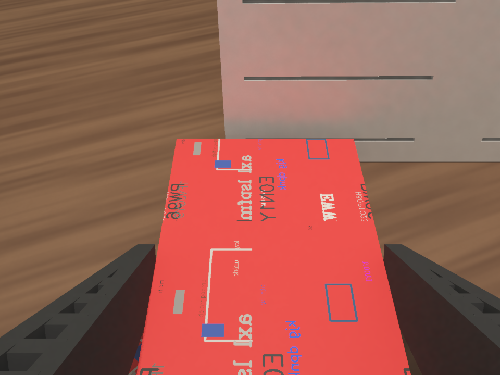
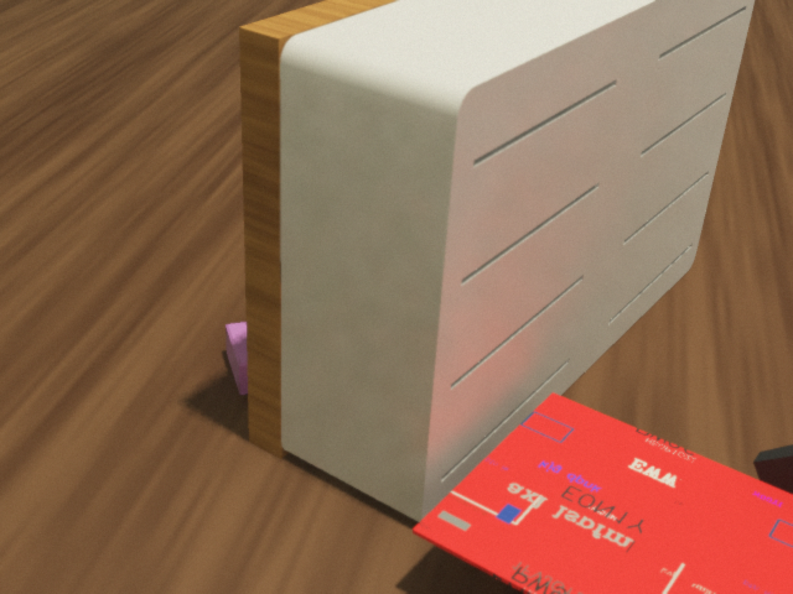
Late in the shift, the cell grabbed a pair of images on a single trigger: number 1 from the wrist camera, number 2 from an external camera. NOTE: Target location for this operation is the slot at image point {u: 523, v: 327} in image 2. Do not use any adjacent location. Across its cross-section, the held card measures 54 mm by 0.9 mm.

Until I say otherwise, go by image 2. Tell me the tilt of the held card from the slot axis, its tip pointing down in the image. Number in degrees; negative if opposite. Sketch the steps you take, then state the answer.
Tip at (488, 456)
50 mm back along its center line: (732, 571)
If it were straight, that would be at (731, 573)
The difference has a component of 2.2 px up in the image
At about 5.71 px/mm, that's 2.2 / 5.71 = 0.4 mm
Its tail end leans asin(0.4 / 50) = 0° that way
=> 0
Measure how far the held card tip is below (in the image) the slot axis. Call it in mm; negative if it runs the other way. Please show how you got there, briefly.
Tip at (488, 456), slot at (523, 327)
Gap along the axis ≈ 6.5 mm
Pushed straight in, it lands at (461, 442)
Its miss has a component of 130.7 px down in the image
Scale that way ≈ 4.9 px/mm
Offset = 130.7 / 4.9 = 26.7 mm
=> 26.7
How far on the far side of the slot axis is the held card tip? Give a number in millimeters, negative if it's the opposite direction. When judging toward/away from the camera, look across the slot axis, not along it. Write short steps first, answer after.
Image 2: tip at (488, 456), slot at (523, 327)
Image 1: tip at (265, 139), slot at (338, 78)
Let g be the gap along the axis, d the offset away from image 2's camera, and s the offset downward in image 2
s ≈ 26.7 mm
In image 2 it looks 3.4 mm out along the axis: 0.93 g + 0.36 d - 0.02 s = 3.4
In image 1 it looks -25.1 mm across the axis (right is positive): 0.56 d - 0.83 s = -25.1
Solving: g = 6.3 mm, d = -5.2 mm
=> -5.2
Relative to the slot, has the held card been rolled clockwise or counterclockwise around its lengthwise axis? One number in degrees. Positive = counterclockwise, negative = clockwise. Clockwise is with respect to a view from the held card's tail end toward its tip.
-1
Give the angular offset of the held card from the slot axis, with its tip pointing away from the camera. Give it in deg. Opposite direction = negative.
-1
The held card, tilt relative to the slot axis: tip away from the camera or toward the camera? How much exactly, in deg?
toward, 1 degree
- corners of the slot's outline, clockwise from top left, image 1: (247, 76), (430, 75), (429, 80), (247, 80)
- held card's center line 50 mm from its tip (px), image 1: (270, 276)
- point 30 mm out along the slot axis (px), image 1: (352, 145)
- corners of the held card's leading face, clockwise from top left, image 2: (416, 524), (549, 395), (548, 398), (416, 528)
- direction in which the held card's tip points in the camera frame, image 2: [-0.82, -0.34, 0.47]
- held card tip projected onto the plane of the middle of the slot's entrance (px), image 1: (265, 126)
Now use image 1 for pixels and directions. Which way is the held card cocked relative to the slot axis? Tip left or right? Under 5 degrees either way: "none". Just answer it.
none
